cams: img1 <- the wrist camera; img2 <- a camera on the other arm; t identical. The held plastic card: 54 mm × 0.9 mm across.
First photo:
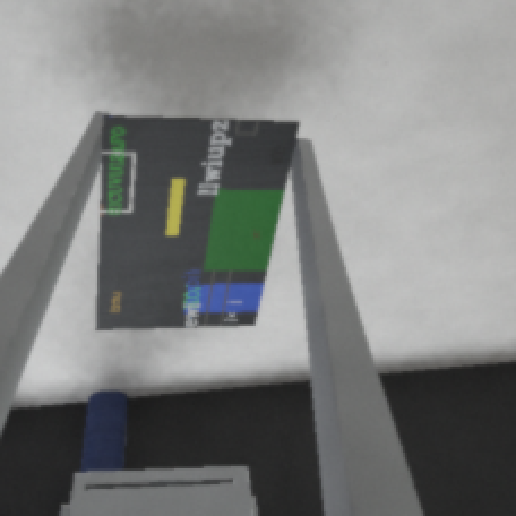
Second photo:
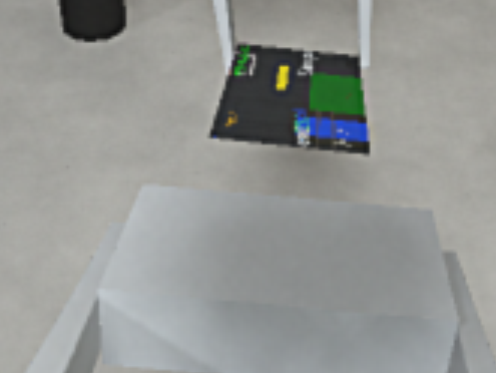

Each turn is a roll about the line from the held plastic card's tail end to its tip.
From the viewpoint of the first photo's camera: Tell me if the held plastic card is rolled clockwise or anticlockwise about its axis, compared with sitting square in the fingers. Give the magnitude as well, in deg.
10° anticlockwise

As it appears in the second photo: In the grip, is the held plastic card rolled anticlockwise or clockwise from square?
Clockwise

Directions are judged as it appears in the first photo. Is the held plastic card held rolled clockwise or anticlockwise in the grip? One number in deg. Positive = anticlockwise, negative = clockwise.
10

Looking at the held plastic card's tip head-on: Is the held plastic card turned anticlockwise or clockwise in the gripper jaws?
Clockwise
